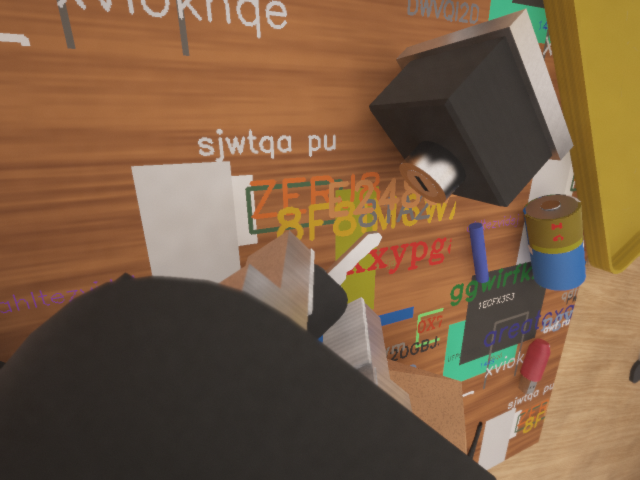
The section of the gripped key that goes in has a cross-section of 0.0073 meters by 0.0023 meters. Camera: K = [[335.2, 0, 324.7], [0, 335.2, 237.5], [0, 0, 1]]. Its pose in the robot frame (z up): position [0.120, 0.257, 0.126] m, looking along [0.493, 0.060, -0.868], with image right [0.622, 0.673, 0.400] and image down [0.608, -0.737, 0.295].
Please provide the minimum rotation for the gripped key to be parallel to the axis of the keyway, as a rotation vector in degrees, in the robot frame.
[-5, 0, 1]

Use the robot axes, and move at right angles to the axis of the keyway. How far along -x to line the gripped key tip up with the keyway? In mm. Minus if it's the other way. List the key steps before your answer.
Move right ≈ -0.6 mm, along [0.81, 0.00, 0.58]
Move farther from the camera ≈ -0.5 mm, along [0.58, 0.00, -0.81]
x: -0.6 × 0.81 + -0.5 × 0.58 = -0.8 mm
=> 0.8

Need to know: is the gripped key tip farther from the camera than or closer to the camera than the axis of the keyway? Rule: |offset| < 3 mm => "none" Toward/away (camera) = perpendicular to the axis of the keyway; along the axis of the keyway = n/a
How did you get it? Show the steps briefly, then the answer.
Tip at (379,233), keyway at (421,183)
Gap along the axis ≈ 23.3 mm
Pushed straight in, it lands at (422,185)
Its miss has a component of 0.5 px farther from the camera
Scale that way ≈ 1.05 px/mm
Offset = 0.5 / 1.05 = 0.5 mm
=> none

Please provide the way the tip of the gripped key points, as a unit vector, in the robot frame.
[0.02, 1.00, 0.08]

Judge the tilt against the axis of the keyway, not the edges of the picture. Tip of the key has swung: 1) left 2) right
2

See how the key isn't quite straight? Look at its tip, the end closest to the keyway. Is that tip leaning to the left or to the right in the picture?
Right

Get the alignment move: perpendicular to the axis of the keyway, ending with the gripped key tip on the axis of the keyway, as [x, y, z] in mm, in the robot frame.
[-0.8, 0.0, 0.0]

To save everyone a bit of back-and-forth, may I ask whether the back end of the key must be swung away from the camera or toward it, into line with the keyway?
Toward

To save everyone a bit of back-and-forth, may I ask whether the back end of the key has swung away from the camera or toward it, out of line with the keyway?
Away

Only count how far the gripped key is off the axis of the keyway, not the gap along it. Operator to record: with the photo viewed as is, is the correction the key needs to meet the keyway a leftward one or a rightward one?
Leftward
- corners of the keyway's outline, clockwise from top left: (414,175), (419,176), (429,191), (424,190)
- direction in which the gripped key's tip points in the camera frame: [0.72, -0.70, 0.00]
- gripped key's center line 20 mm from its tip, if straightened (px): (340,276)
